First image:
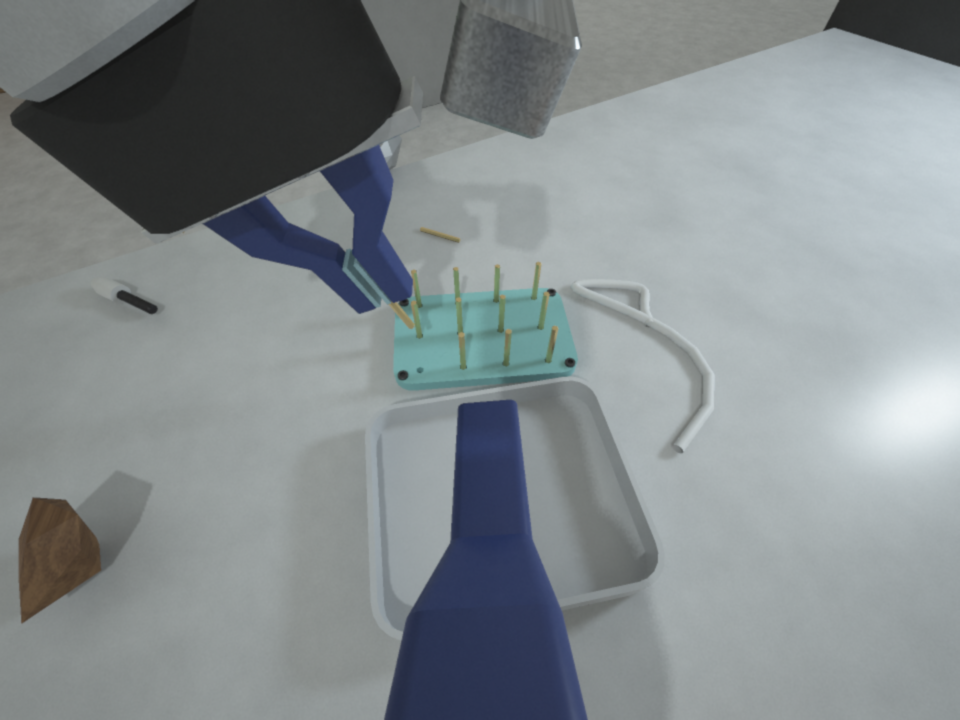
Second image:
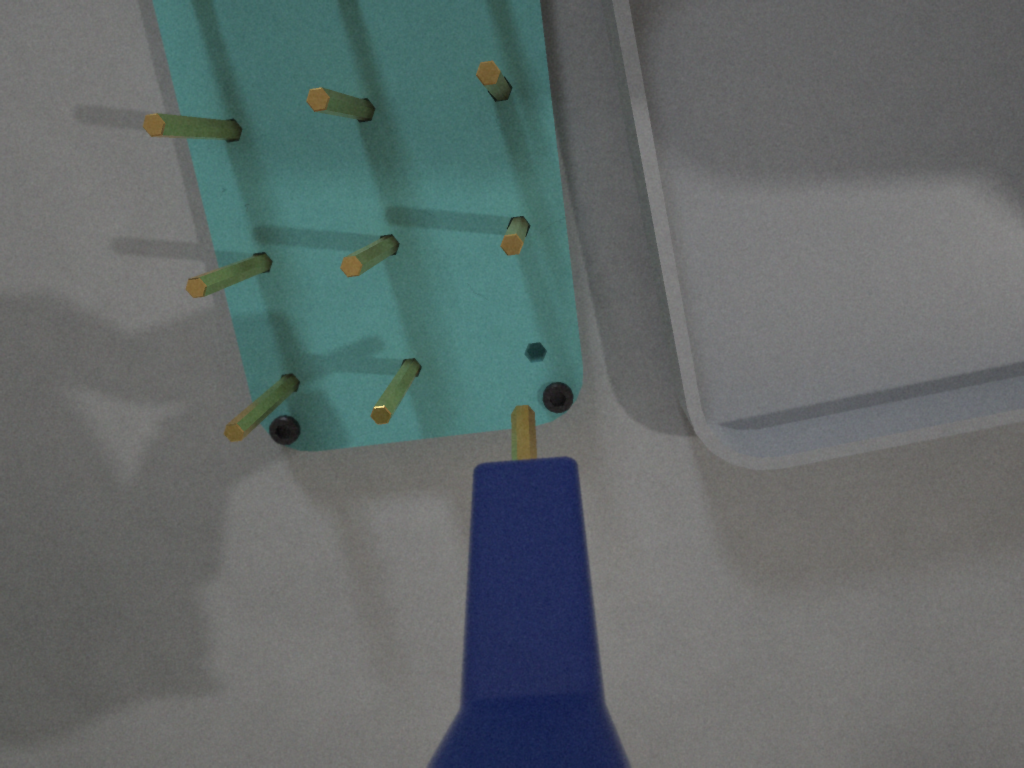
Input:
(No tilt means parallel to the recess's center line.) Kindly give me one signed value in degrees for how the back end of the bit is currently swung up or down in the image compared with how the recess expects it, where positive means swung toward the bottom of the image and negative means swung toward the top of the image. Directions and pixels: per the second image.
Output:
+21°
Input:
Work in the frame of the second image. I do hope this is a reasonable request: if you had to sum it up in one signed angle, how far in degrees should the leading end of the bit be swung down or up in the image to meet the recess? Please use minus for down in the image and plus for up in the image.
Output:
-21°
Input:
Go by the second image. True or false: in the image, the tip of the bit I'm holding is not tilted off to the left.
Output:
False
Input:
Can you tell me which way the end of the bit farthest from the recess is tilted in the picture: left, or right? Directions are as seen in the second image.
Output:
Right
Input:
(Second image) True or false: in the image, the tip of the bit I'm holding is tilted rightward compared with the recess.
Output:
False
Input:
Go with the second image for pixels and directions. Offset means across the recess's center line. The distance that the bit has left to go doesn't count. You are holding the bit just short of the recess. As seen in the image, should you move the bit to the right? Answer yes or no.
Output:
Yes
